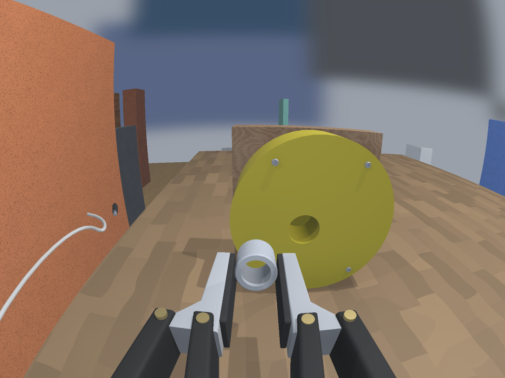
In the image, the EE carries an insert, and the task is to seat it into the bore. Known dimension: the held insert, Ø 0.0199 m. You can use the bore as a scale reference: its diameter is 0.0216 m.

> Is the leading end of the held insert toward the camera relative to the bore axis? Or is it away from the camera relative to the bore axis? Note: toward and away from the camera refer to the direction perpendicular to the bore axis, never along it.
Toward
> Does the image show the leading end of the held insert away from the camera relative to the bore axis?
No
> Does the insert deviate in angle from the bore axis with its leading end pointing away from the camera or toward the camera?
Away
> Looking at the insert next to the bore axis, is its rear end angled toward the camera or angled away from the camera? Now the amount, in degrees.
Toward, 10.5°
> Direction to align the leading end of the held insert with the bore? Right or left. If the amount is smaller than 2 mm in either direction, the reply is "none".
Right
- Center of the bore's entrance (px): [304, 229]
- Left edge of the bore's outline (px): [288, 232]
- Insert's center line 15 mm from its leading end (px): [256, 269]
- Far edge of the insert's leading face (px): [259, 272]
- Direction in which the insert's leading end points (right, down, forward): [0.00, -0.13, 0.99]
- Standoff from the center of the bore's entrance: 32.7 mm
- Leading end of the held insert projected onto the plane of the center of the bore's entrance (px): [256, 228]
